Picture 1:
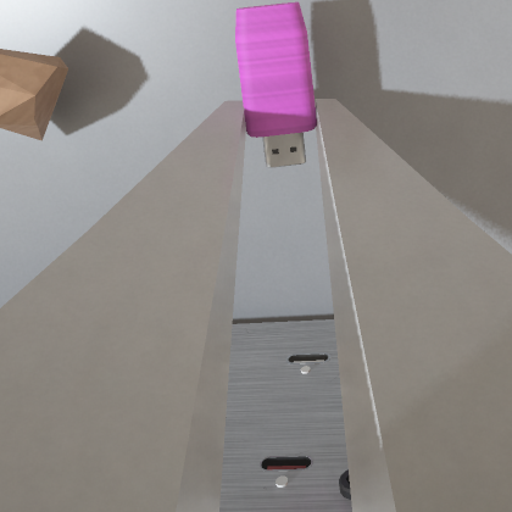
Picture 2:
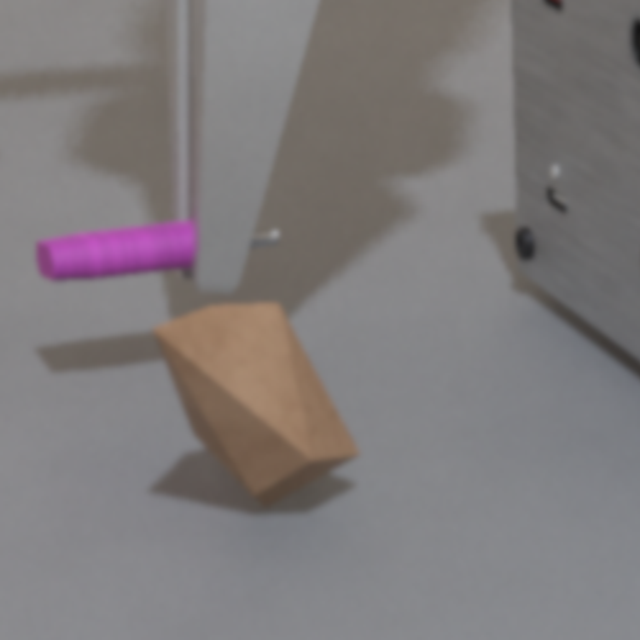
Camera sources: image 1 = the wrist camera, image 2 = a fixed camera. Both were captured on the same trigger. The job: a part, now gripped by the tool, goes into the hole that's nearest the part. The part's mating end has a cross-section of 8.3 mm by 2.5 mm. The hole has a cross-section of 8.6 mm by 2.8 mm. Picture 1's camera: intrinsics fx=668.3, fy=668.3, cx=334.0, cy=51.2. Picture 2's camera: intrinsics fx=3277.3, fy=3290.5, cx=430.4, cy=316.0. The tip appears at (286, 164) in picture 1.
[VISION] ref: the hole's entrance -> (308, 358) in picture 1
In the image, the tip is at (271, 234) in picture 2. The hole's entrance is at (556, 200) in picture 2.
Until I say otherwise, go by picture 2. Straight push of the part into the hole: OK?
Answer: No. Turn the part 9.2° clockwise, as seen from its tail end. Then guide it straight in.
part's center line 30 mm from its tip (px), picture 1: (269, 18)
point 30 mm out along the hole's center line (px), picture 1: (292, 224)
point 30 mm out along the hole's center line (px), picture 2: (359, 223)
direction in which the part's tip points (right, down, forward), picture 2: [0.95, -0.12, 0.30]
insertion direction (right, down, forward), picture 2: [0.95, -0.12, 0.30]
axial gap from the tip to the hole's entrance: 43.0 mm
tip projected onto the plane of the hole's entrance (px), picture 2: (556, 200)
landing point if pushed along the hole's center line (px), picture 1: (308, 358)
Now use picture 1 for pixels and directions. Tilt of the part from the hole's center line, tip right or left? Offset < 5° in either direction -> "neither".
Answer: neither
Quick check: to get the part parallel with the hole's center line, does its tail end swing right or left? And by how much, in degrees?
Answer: 0.0°
